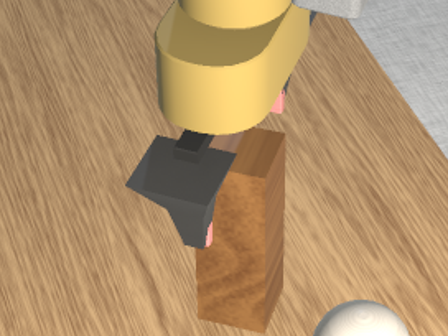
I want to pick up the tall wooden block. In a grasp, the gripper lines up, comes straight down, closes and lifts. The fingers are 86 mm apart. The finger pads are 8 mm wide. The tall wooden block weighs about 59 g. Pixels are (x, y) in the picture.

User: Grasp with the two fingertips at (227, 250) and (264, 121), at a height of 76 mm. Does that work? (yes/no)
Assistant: yes
